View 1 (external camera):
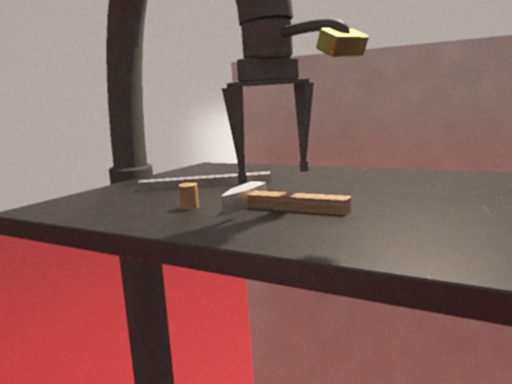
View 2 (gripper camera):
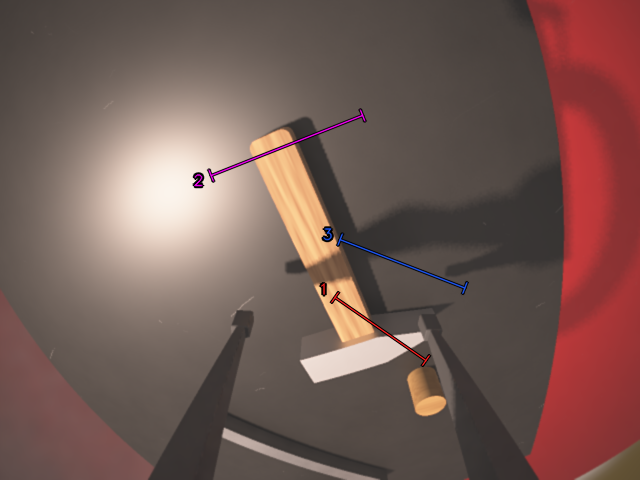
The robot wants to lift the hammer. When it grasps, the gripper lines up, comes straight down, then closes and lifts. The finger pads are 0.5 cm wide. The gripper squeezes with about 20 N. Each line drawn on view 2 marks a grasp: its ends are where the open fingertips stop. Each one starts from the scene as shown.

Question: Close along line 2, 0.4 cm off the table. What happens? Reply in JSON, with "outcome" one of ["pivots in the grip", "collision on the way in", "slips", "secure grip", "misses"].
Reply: {"outcome": "pivots in the grip"}

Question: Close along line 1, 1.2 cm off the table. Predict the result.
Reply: A finger hits the hammer on the way in.
